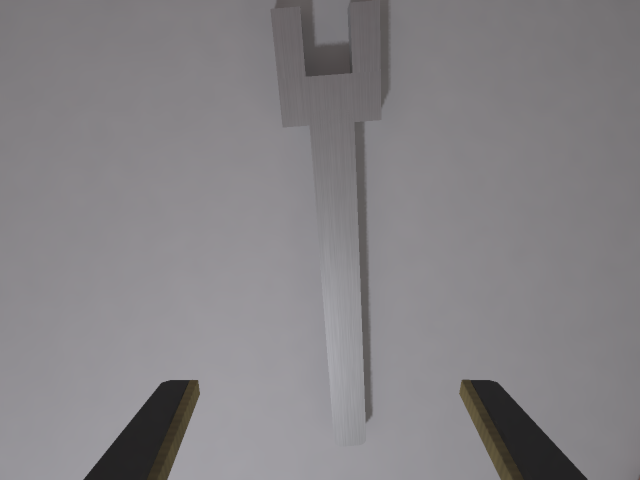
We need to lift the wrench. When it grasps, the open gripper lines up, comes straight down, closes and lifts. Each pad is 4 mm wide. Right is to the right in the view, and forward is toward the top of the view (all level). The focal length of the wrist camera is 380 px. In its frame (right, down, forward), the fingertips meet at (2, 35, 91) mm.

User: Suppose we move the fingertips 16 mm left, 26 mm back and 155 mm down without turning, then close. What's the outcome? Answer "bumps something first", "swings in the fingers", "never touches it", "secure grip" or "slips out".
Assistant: bumps something first

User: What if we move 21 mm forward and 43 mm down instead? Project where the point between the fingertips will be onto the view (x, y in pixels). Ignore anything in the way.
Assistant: (325, 239)

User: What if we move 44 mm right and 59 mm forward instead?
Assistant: (571, 129)
